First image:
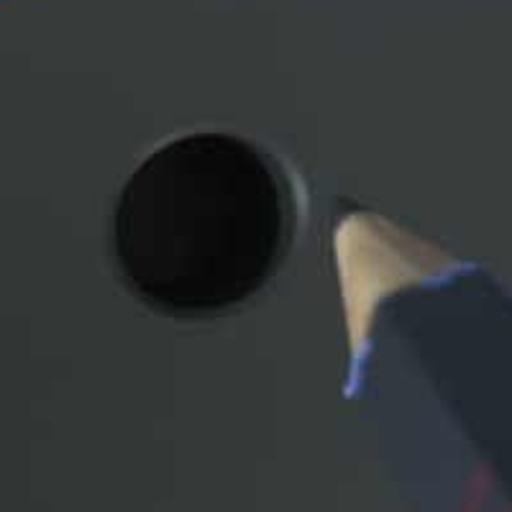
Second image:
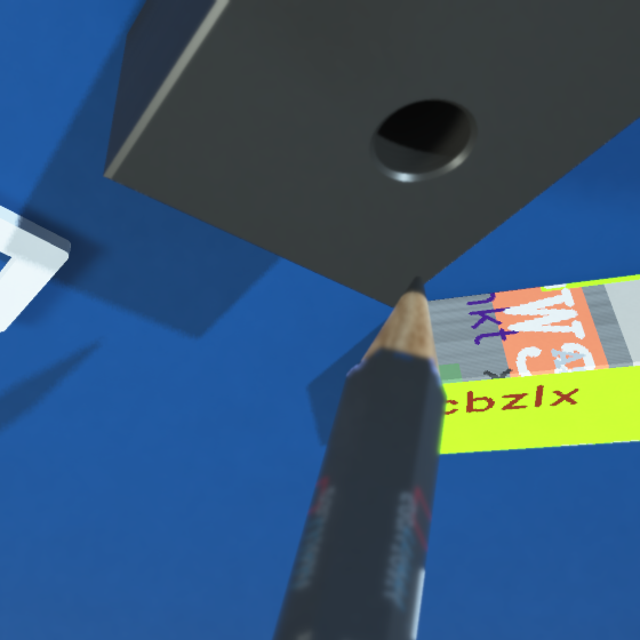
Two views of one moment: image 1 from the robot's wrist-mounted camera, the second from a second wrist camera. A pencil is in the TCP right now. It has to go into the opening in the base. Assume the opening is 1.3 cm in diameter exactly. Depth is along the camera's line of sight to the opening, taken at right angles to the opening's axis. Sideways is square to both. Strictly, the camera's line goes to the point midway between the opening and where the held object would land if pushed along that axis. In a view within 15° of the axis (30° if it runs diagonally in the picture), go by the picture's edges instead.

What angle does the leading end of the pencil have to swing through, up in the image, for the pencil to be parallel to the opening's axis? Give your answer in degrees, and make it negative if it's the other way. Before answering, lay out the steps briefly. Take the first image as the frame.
Leading end at (339, 203)
30 mm back along its center line: (489, 423)
If it were straight, that would be at (465, 217)
The difference has a component of 210.9 px down in the image
At about 20.58 px/mm, that's 210.9 / 20.58 = 10.2 mm
Its rear end leans asin(10.2 / 30) = 20° that way, so its leading end points up in the image
So: -20
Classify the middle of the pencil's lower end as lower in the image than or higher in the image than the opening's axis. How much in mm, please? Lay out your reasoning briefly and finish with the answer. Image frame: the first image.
Leading end at (339, 203), opening at (209, 220)
Gap along the axis ≈ 23.1 mm
Pushed straight in, it lands at (275, 196)
Its miss has a component of 23.4 px up in the image
Scale that way ≈ 13.63 px/mm
Offset = 23.4 / 13.63 = 1.7 mm
So: 1.7 mm higher
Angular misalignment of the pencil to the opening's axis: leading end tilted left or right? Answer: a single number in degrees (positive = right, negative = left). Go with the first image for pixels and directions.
-4
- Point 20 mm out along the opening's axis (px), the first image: (255, 230)
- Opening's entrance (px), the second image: (422, 142)
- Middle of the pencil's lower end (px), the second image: (418, 279)
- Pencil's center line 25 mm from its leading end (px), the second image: (392, 402)
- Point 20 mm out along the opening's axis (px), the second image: (443, 240)
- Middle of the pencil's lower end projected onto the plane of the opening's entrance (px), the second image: (397, 165)
